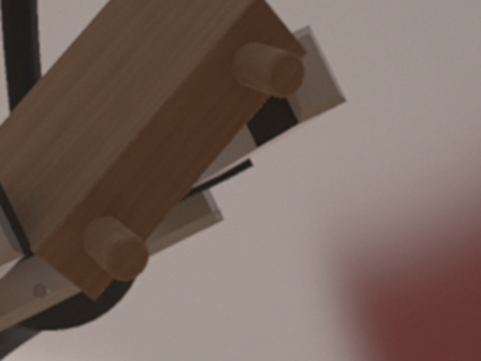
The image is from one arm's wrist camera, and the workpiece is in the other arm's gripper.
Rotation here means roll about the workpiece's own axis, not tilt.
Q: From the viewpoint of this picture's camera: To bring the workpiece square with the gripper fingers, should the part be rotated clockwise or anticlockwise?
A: Clockwise

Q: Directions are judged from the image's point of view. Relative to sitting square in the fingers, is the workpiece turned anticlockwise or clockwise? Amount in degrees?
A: Anticlockwise, 26°

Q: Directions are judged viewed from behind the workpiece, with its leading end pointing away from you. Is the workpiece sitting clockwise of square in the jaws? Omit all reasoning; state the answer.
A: Yes

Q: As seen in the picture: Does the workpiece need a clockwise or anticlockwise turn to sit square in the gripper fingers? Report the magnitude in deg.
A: Clockwise, 26°
